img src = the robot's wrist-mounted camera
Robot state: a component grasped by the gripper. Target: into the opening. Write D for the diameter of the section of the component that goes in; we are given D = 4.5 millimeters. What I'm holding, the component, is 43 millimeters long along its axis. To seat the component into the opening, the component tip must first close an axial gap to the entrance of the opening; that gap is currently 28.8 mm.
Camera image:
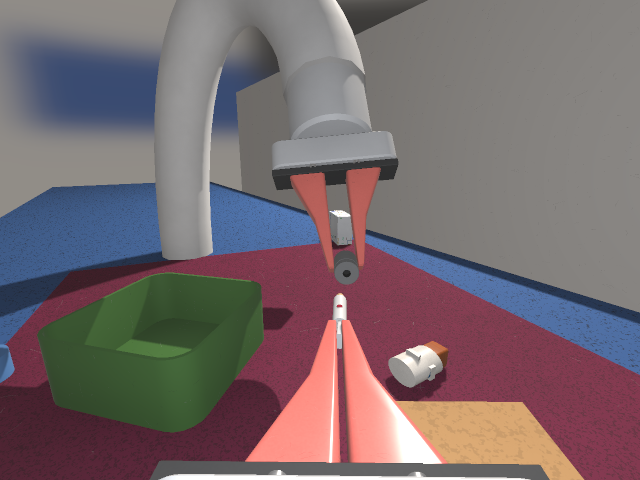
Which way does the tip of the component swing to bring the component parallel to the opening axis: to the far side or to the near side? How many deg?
far side, 1 degree
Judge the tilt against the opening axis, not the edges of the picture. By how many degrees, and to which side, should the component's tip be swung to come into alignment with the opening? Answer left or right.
2 degrees, left
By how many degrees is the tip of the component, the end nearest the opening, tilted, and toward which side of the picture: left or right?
2° to the right
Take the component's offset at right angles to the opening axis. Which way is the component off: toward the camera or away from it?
Away from the camera, 1.5 mm.
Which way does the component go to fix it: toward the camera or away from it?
Toward the camera, 1.5 mm.
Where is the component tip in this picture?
(339, 296)
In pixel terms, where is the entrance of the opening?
(346, 273)
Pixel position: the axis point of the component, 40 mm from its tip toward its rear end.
(339, 337)
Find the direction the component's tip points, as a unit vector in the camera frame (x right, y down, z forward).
[0.07, -0.32, 0.95]
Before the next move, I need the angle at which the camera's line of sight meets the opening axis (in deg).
24 degrees
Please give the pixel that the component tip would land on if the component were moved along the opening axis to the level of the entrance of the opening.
(338, 276)
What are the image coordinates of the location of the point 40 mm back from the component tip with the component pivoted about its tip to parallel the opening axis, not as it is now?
(342, 336)
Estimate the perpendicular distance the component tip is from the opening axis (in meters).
0.0057 m
